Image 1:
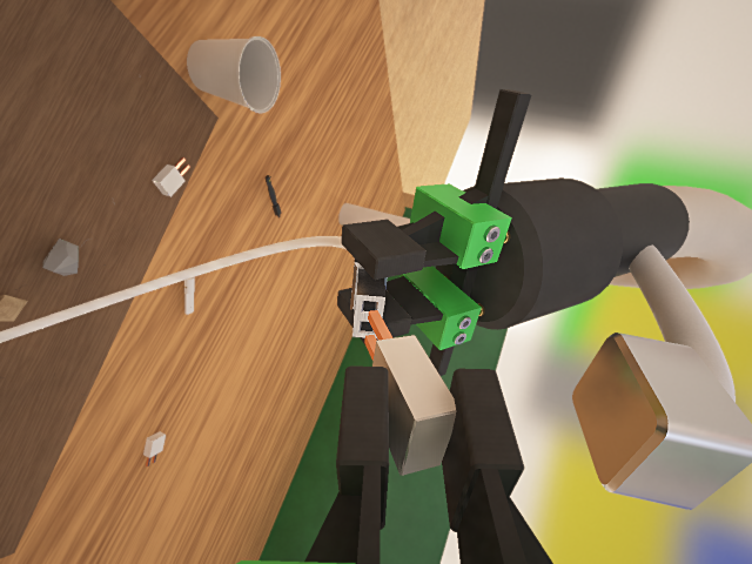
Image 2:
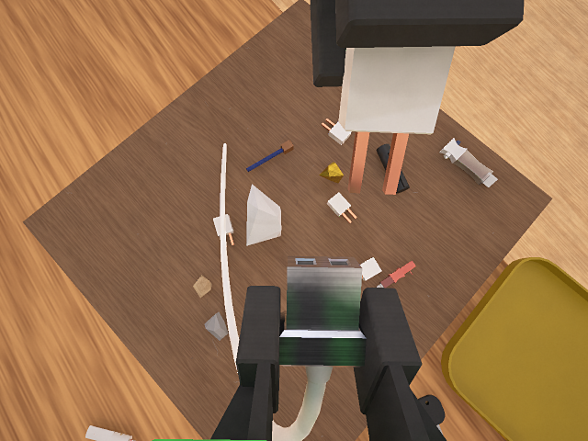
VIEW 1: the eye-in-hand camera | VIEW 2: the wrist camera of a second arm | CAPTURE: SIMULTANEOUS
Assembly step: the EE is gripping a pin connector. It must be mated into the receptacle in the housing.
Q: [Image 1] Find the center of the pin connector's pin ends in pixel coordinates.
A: (371, 326)
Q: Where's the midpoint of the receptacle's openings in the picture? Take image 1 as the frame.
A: (368, 317)
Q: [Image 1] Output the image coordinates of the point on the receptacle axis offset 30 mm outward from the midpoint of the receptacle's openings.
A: (367, 395)
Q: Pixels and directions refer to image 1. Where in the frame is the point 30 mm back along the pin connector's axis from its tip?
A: (419, 423)
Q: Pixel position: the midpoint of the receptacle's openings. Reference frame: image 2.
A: (322, 261)
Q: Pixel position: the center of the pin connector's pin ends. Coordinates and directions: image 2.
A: (371, 191)
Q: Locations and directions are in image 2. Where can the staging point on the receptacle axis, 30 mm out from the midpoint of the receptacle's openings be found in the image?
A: (327, 129)
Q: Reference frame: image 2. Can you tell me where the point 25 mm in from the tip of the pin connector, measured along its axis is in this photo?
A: (393, 67)
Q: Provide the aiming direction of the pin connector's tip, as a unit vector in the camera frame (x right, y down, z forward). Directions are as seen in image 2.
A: [-0.04, 0.88, 0.47]
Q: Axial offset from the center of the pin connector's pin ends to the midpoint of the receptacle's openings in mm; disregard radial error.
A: 16.7 mm
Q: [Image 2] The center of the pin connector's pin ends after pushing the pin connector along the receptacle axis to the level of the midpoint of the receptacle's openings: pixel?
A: (366, 262)
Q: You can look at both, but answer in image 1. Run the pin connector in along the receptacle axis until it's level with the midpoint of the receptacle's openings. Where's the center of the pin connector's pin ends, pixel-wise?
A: (371, 290)
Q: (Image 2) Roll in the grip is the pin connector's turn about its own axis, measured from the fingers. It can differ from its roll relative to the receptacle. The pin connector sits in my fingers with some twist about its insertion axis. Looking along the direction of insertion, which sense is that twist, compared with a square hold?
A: Clockwise
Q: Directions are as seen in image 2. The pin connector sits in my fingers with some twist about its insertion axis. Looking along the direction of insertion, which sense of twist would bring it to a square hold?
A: Counterclockwise
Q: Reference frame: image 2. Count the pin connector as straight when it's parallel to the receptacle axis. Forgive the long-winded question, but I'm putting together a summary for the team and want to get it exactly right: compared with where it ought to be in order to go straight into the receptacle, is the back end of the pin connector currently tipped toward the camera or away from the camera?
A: Toward
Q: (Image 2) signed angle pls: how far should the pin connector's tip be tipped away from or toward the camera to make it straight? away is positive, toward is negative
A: -18°
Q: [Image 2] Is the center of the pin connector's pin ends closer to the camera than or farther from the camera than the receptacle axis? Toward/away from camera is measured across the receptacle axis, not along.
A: Farther
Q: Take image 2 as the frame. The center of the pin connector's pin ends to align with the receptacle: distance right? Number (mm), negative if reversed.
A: -10.2
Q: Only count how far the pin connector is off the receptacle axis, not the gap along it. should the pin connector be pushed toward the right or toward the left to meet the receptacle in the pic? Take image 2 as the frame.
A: toward the left
